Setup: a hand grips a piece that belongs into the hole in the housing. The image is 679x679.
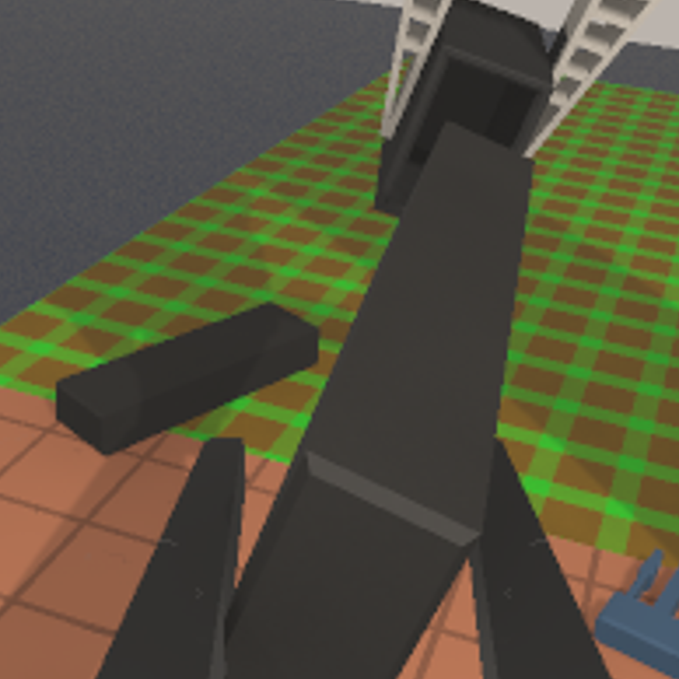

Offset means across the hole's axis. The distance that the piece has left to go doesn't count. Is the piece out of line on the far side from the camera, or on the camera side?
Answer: On the far side from the camera, 4.7 mm.
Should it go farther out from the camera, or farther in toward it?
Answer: Farther in toward the camera, 4.7 mm.
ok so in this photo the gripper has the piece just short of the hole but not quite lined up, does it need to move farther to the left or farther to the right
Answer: farther to the right
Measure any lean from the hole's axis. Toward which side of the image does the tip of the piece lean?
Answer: Right
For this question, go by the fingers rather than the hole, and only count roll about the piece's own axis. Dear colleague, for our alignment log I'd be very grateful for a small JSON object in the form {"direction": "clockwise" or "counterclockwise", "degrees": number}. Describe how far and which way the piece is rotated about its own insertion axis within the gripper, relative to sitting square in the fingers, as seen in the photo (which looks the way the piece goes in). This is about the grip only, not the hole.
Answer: {"direction": "clockwise", "degrees": 23}
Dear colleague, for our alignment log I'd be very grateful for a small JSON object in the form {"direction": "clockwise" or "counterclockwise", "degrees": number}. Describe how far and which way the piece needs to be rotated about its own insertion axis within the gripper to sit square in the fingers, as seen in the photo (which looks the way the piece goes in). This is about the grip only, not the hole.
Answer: {"direction": "counterclockwise", "degrees": 23}
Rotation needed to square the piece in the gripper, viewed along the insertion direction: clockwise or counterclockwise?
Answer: Counterclockwise
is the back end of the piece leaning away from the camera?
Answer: no
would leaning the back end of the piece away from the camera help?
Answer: yes
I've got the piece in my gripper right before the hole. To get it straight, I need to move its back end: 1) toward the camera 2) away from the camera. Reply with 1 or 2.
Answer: 2
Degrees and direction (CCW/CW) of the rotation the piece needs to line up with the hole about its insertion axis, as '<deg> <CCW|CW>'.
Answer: 2 CCW
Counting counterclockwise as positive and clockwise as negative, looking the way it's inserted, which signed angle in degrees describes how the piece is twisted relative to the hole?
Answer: -2°
